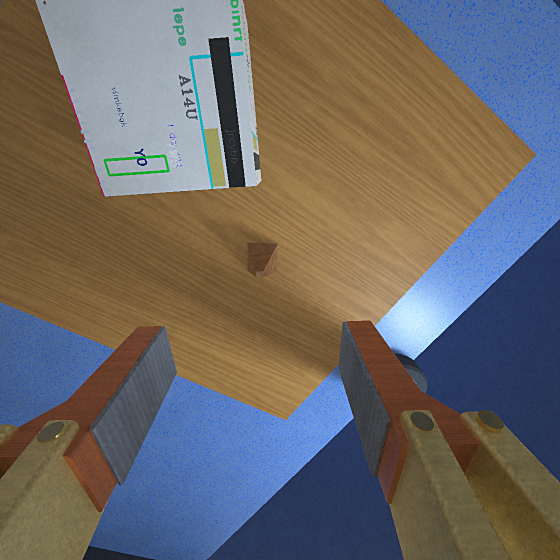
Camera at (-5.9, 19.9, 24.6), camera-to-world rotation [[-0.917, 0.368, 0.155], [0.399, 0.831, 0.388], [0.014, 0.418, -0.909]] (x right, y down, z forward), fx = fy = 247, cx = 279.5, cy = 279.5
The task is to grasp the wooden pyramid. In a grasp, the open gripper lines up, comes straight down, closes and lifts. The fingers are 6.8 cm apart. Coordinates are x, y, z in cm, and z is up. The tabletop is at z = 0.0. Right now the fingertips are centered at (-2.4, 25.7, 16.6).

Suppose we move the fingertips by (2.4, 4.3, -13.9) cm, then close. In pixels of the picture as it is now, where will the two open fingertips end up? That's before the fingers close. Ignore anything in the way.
(229, 294) and (297, 293)

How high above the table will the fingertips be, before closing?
2.7 cm

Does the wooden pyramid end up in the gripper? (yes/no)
no

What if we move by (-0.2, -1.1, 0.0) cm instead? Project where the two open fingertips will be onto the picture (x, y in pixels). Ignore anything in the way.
(161, 328) and (337, 323)

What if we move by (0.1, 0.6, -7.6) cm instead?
(217, 283) and (315, 280)

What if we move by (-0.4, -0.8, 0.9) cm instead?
(158, 348) and (349, 343)

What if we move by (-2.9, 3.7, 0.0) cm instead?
(275, 389) and (428, 385)

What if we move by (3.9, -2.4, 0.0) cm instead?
(53, 338) and (227, 334)

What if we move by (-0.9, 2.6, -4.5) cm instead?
(236, 325) and (349, 322)

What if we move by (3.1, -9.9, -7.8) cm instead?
(75, 143) and (198, 140)

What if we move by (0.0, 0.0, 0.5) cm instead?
(166, 359) and (343, 354)
